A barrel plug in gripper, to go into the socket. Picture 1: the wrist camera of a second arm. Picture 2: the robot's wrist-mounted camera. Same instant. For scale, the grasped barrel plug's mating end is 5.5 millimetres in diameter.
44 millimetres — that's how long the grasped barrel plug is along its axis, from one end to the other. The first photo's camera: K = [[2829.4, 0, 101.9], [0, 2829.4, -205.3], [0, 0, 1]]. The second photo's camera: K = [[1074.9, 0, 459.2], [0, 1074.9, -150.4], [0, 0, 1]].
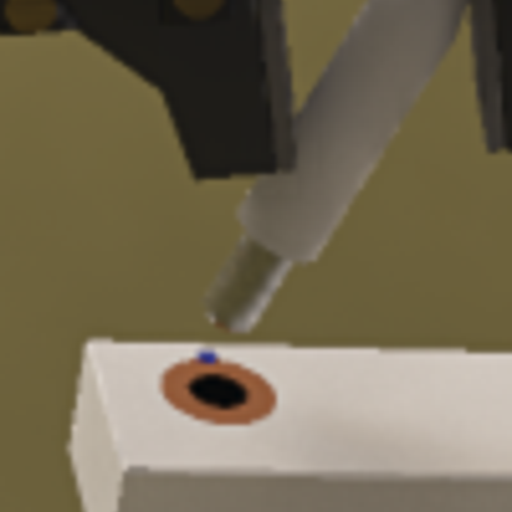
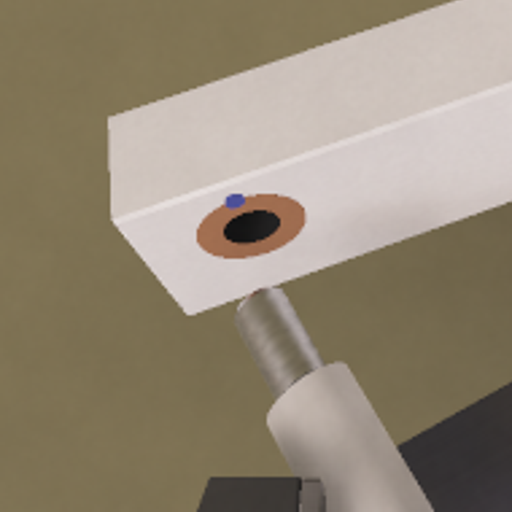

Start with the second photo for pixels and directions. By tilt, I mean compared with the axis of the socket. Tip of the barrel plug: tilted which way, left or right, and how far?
19.3° to the left

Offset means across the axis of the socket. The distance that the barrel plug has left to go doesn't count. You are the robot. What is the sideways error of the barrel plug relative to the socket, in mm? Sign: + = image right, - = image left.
-0.7 mm

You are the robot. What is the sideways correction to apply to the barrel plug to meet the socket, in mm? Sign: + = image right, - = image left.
+0.7 mm

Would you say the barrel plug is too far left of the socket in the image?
Yes
